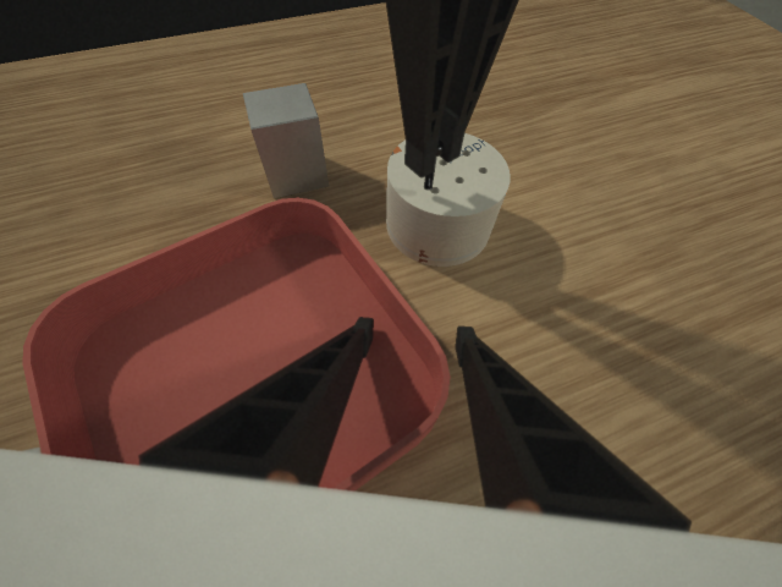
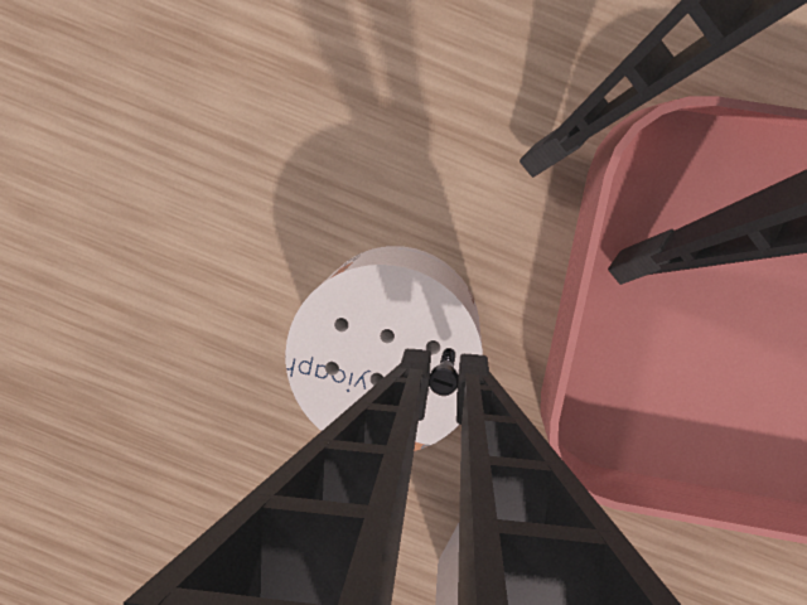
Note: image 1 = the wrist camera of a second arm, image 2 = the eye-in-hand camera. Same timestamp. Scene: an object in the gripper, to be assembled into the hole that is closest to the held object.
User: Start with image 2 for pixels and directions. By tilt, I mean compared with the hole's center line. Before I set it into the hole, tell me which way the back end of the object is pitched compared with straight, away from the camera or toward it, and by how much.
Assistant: Away from the camera by 3°
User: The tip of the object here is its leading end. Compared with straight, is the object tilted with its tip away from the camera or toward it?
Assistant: It's tilted with its tip toward the camera.
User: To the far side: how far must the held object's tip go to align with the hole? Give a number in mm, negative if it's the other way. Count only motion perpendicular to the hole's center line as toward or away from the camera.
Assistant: 0
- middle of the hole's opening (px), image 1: (435, 190)
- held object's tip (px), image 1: (427, 187)
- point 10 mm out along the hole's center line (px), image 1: (437, 173)
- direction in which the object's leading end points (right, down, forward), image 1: [-0.03, 0.56, 0.83]
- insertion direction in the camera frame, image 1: [-0.02, 0.51, 0.86]
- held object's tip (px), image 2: (449, 353)
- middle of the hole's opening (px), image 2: (433, 347)
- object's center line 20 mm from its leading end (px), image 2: (443, 379)
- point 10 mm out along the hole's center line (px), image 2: (431, 357)
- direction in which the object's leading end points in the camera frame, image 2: [0.14, -0.26, 0.96]
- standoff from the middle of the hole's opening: 4 mm
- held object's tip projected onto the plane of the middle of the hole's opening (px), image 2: (449, 349)
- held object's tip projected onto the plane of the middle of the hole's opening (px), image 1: (426, 194)
